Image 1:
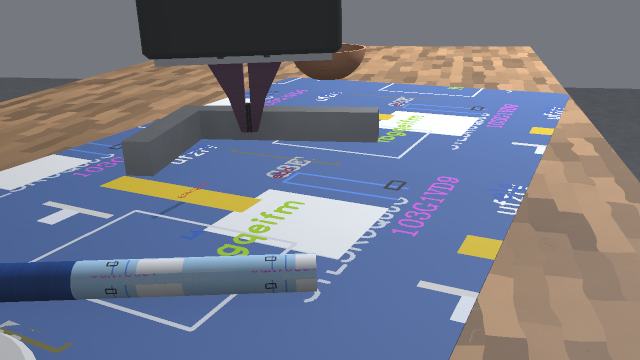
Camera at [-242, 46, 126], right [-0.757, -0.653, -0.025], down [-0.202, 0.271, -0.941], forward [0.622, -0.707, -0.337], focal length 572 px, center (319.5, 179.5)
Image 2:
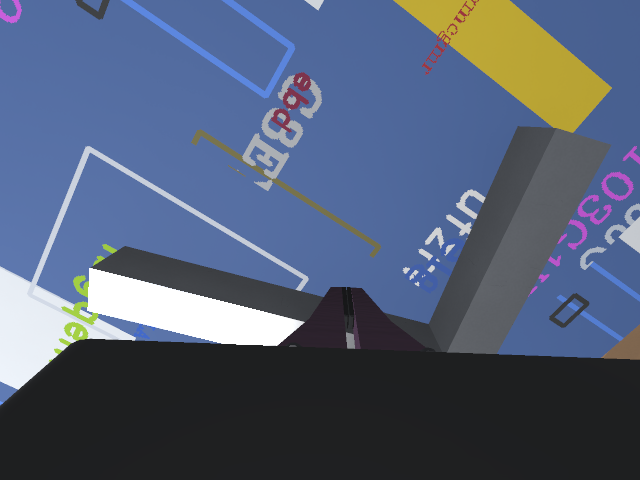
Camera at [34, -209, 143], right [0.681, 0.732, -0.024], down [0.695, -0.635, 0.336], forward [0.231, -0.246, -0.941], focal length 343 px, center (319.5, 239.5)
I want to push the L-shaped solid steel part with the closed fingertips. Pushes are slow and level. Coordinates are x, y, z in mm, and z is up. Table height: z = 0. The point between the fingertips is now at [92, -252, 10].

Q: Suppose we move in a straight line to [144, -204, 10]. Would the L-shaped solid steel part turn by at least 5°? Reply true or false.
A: false
